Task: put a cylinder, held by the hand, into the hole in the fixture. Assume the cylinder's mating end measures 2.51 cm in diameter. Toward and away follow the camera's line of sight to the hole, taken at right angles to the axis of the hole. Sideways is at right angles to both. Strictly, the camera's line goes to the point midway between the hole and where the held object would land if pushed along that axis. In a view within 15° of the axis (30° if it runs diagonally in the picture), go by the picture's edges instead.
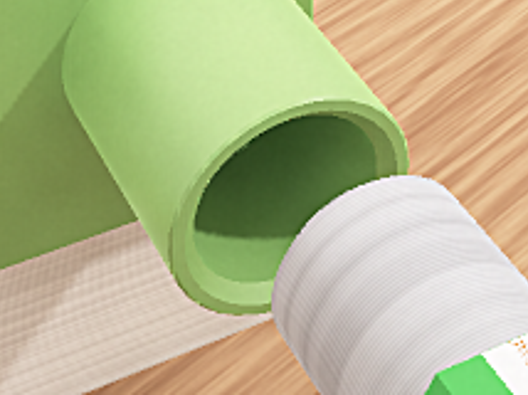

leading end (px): [360, 255]
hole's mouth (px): [294, 209]
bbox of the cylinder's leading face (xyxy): [279, 179, 438, 329]
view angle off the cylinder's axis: 51°
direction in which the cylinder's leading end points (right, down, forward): [-0.47, -0.42, 0.78]
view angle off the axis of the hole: 49°
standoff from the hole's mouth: 15.1 mm
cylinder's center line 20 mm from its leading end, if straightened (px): [451, 377]
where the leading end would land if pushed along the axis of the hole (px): [301, 175]
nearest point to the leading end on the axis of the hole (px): [352, 291]
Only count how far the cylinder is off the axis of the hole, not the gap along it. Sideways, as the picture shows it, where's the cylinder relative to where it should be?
Too far right
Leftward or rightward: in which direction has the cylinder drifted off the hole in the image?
Rightward
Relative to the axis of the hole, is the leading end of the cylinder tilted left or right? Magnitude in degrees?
left, 1°
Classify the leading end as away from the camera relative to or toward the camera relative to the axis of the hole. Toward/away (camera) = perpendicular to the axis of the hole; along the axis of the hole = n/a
toward
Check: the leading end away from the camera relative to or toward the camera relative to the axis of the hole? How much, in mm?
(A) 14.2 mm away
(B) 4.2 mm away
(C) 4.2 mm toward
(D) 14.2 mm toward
C
